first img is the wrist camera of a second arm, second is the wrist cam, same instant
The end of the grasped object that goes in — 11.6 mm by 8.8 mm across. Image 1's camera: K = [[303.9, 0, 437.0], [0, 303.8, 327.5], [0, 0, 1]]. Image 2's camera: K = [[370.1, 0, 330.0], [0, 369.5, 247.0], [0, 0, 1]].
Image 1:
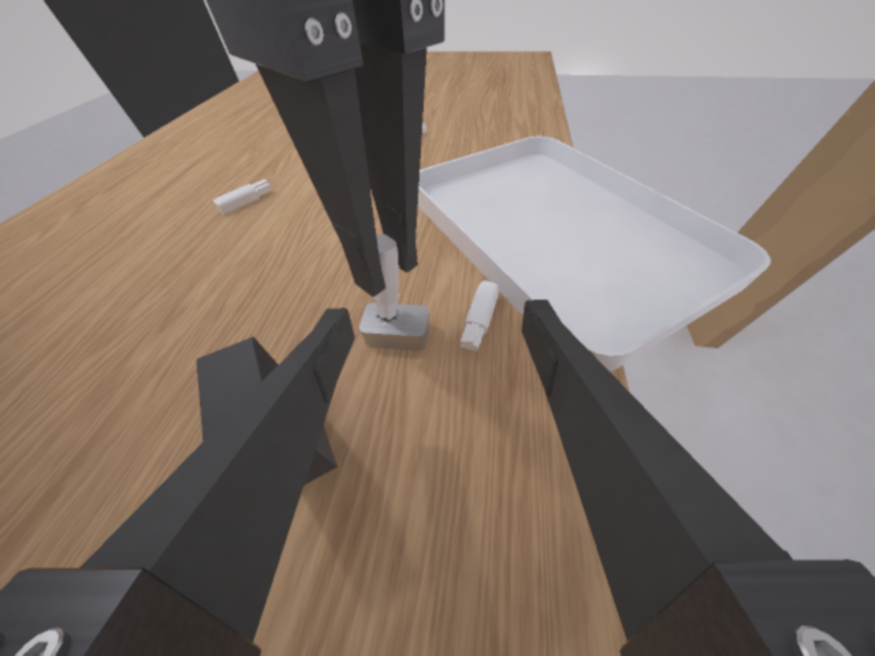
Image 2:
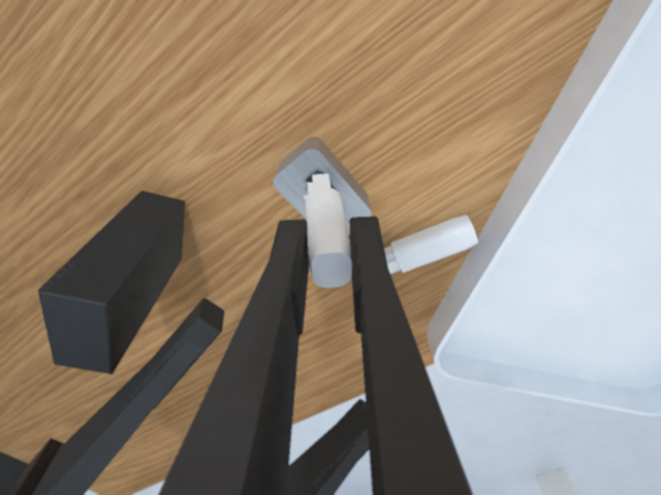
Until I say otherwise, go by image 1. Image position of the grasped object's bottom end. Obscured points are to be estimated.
(386,312)
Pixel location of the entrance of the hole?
(386,313)
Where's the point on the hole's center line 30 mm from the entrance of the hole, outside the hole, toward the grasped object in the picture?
(378,280)
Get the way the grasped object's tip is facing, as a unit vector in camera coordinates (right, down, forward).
[-0.08, 0.61, 0.79]
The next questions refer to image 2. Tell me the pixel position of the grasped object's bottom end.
(321,186)
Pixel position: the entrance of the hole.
(321,185)
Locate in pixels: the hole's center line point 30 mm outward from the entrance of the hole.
(318,220)
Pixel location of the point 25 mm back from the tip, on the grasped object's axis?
(325,219)
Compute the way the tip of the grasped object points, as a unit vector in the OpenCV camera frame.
[-0.08, -0.60, 0.79]
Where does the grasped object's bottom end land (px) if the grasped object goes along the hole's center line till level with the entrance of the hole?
(321,185)
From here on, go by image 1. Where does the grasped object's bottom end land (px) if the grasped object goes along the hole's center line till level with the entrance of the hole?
(387,313)
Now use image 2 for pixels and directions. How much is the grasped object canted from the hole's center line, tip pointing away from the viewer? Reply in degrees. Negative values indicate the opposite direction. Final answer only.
-3
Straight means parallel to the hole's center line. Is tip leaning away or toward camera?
toward
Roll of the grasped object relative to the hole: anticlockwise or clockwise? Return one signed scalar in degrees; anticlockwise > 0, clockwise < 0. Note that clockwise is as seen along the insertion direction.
-37
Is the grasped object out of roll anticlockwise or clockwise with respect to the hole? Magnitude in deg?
37° clockwise
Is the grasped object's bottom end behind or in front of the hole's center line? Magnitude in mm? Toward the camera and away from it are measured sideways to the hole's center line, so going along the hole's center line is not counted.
0.0 mm
